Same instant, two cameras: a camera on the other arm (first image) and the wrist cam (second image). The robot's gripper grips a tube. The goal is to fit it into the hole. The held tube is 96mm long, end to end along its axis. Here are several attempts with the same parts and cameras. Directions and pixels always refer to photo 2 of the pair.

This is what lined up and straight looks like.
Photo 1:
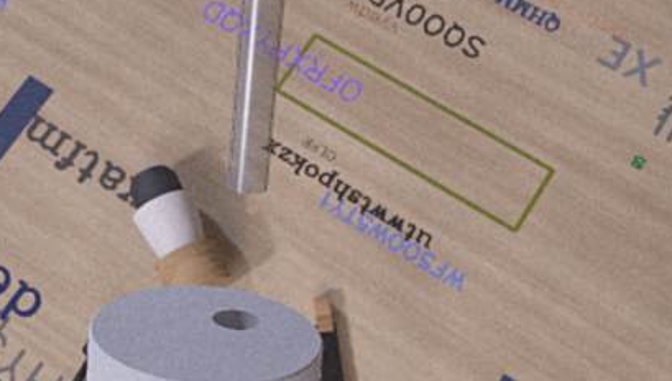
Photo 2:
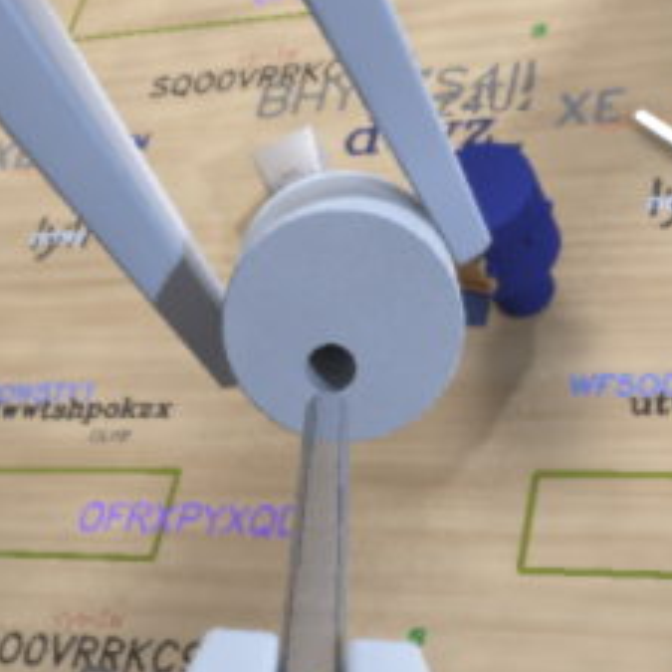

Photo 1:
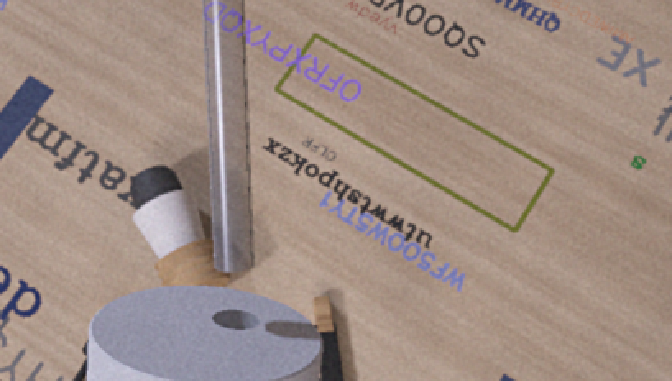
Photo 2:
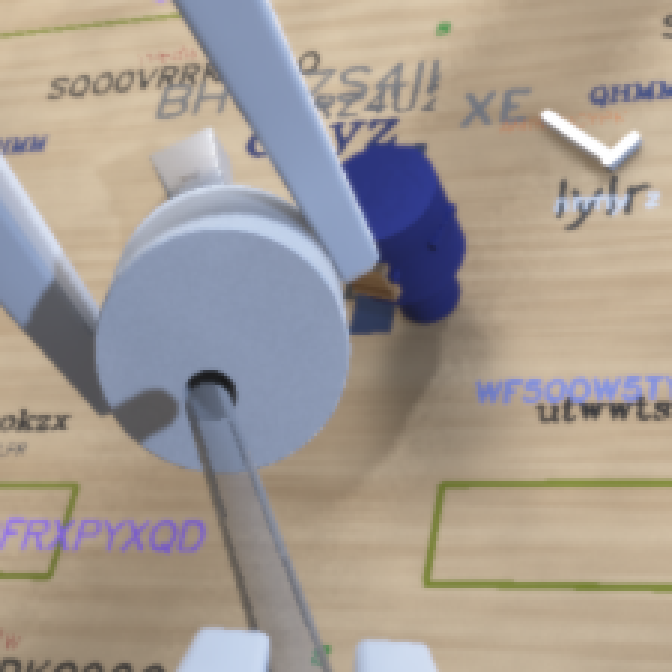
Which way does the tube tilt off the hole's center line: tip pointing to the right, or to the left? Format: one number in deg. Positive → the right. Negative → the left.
-8
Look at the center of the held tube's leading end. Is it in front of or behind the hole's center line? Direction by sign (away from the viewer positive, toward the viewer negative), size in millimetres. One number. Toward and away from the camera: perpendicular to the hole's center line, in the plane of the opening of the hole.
-1.7

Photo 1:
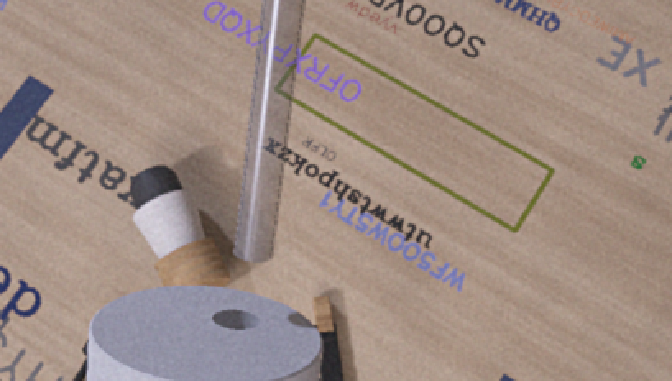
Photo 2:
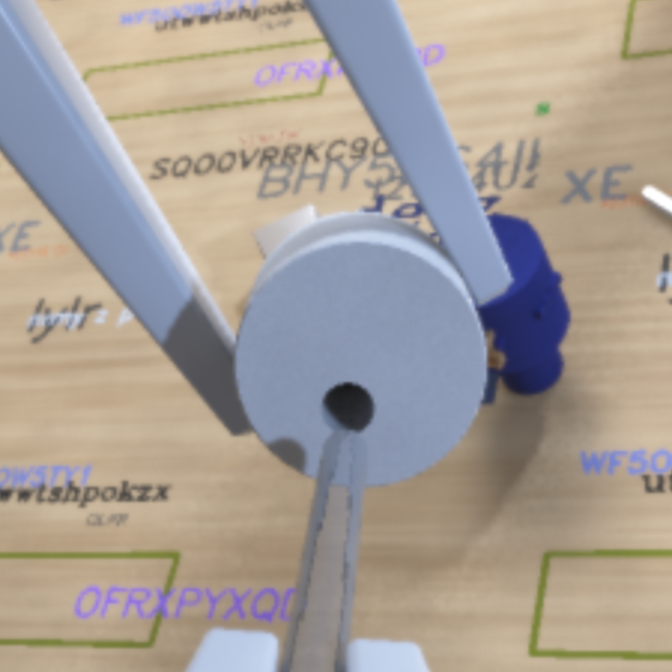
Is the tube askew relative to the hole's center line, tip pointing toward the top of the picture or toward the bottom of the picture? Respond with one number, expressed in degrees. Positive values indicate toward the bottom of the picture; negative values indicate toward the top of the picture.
0
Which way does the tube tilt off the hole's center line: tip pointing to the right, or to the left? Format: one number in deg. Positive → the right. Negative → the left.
+2
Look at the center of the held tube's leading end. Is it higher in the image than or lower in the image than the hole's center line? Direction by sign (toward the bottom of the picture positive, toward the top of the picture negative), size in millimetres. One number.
+3.6

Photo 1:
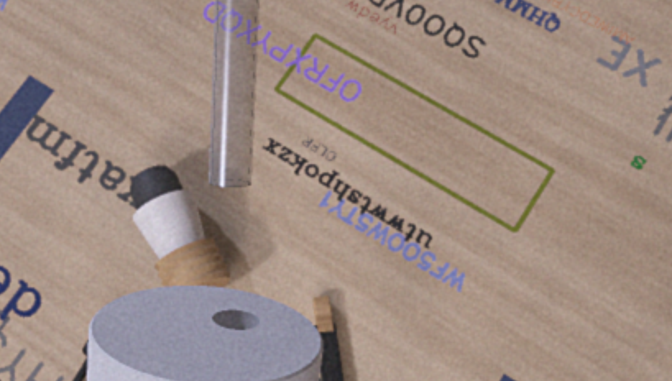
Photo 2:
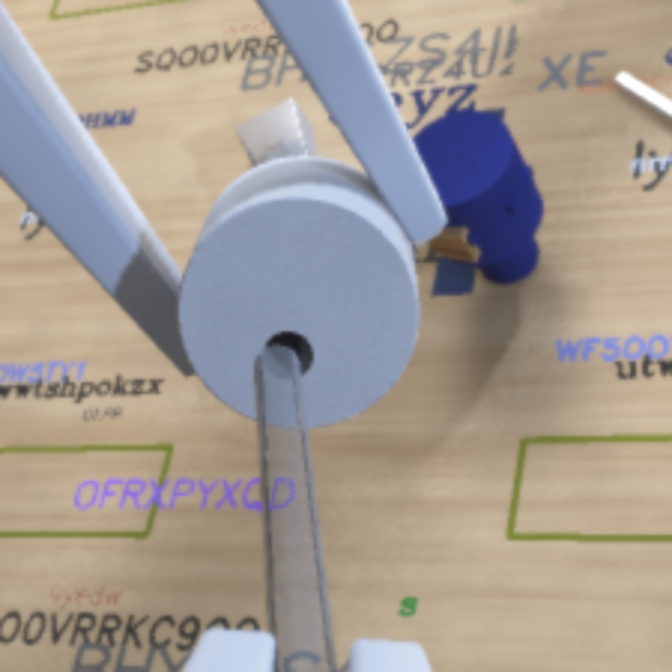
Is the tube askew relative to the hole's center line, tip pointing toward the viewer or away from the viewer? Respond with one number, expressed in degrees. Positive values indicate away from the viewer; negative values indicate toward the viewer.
-3
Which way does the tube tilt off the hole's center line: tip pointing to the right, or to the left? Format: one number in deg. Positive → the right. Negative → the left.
-5
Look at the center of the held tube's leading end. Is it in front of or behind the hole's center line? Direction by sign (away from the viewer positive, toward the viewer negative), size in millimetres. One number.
-6.0
